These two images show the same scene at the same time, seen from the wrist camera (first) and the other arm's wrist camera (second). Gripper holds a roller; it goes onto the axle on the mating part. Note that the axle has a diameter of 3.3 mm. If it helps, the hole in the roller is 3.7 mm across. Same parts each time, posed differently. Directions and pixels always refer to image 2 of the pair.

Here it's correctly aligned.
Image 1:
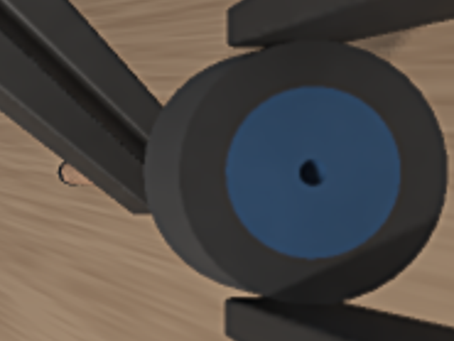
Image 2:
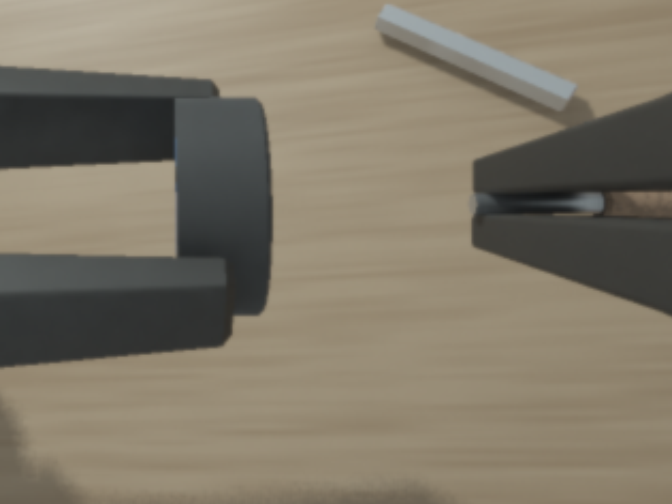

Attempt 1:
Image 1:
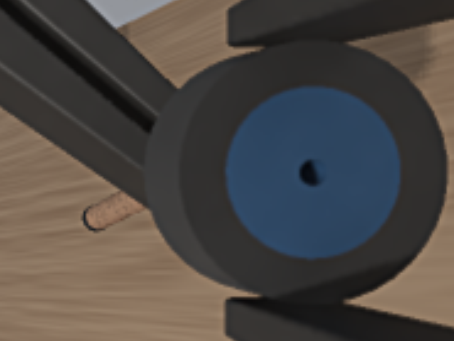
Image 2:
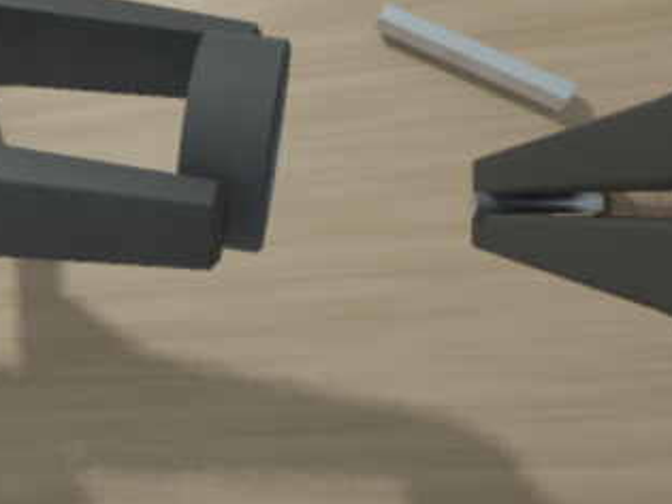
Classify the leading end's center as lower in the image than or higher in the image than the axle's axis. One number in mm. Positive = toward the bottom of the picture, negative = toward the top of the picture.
-9.6

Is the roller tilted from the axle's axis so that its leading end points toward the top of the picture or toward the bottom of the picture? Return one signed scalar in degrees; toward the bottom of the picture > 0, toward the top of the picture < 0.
9

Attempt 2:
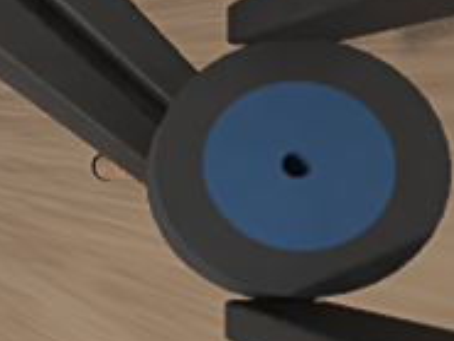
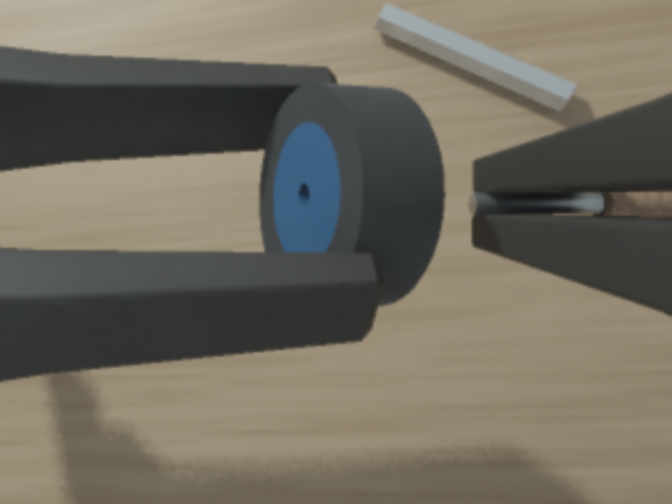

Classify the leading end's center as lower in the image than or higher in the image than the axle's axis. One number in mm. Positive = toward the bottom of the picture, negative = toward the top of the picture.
-1.4

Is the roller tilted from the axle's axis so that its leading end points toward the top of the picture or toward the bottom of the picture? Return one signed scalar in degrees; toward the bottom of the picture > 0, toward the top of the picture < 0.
2

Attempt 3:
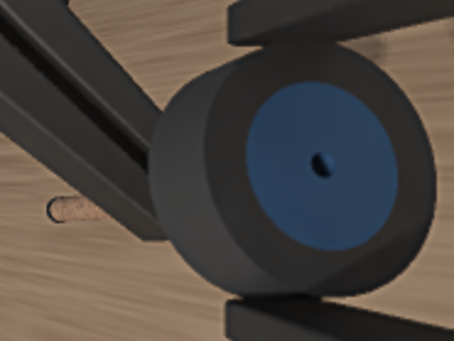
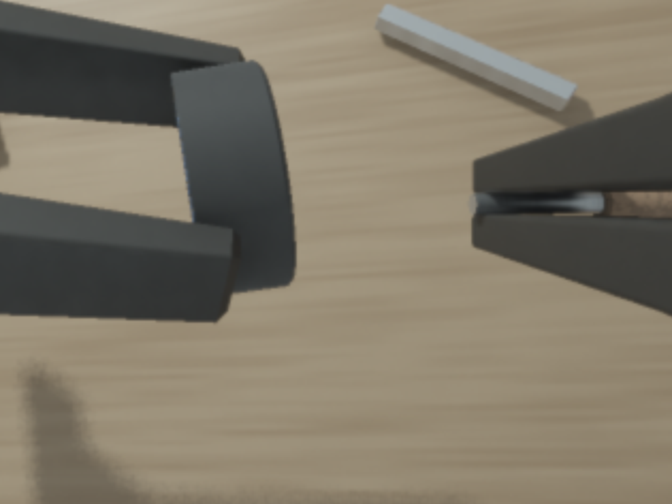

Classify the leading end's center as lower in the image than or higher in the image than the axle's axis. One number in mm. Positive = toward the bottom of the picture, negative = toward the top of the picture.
-5.4

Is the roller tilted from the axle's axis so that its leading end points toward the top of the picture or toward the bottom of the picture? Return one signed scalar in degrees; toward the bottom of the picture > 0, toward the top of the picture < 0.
-8
